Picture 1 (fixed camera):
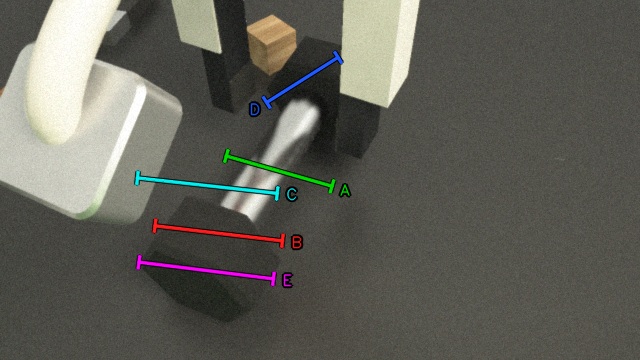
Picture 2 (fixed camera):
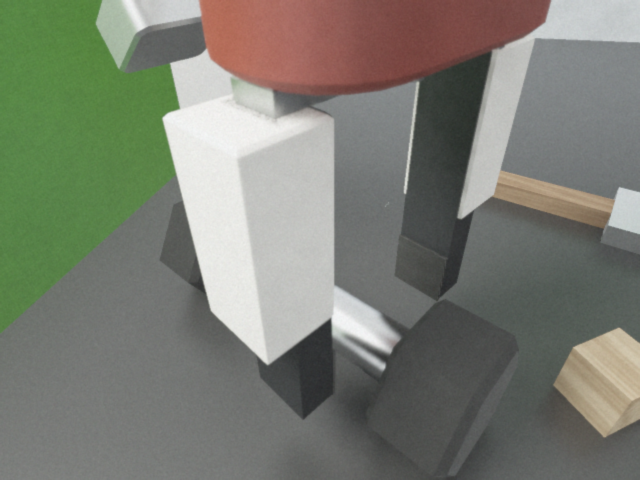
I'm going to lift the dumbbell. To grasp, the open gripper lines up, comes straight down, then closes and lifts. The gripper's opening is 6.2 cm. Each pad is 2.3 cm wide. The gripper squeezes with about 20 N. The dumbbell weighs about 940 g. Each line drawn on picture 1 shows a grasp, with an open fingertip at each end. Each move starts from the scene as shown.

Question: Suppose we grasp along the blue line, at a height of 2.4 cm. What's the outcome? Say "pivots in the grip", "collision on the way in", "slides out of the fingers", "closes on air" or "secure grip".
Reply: pivots in the grip

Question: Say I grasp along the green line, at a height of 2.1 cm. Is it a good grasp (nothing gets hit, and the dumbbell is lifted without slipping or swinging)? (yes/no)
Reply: yes
